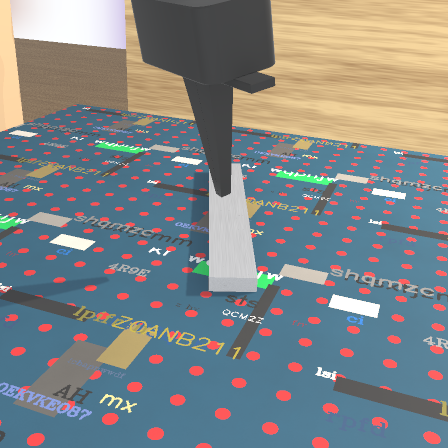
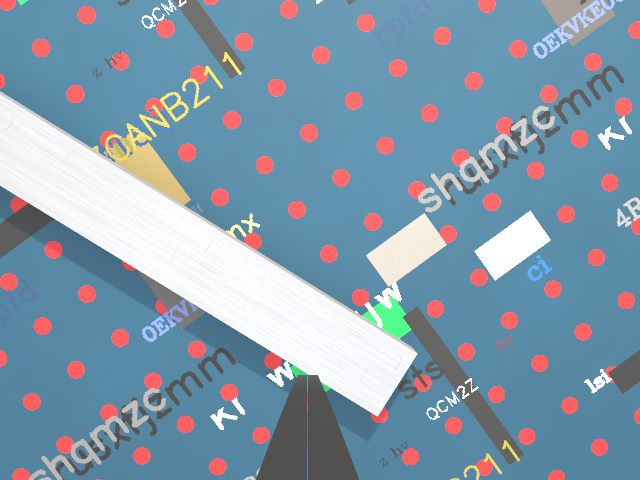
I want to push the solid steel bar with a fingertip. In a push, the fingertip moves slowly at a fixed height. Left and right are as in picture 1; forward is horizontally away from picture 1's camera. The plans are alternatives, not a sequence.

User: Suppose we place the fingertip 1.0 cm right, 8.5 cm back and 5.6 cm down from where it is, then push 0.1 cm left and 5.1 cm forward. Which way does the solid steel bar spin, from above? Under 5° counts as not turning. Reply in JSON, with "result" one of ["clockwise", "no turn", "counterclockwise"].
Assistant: {"result": "no turn"}

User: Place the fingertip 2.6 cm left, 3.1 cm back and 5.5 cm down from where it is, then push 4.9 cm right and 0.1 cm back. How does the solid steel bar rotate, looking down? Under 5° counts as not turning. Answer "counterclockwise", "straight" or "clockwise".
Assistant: counterclockwise

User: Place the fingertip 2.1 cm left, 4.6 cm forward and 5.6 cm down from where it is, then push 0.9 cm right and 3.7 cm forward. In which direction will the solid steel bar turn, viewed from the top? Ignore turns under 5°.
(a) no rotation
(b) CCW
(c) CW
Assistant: a

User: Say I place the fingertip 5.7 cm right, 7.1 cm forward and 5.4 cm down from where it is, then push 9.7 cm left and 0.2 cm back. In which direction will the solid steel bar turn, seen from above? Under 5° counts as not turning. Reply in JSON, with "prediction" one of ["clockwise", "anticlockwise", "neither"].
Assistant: {"prediction": "clockwise"}

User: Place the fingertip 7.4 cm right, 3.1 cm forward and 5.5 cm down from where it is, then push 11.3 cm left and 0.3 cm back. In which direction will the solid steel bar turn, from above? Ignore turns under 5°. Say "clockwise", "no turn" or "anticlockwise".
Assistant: clockwise

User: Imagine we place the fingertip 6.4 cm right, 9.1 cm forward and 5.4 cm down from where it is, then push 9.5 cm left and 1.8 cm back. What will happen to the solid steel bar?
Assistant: It slides, and turns clockwise by about 20° (seen from above).

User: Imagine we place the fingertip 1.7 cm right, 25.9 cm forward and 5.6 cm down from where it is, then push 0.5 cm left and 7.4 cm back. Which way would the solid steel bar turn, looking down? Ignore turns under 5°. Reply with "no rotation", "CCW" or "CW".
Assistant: no rotation

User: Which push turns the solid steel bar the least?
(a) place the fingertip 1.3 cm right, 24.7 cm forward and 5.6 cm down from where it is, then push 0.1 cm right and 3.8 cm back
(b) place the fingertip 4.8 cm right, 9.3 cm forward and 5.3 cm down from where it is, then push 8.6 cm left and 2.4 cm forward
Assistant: (a)

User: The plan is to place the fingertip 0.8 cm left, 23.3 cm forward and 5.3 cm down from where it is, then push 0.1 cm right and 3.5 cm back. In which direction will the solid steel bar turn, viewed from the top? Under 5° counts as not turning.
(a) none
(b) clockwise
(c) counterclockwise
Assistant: a
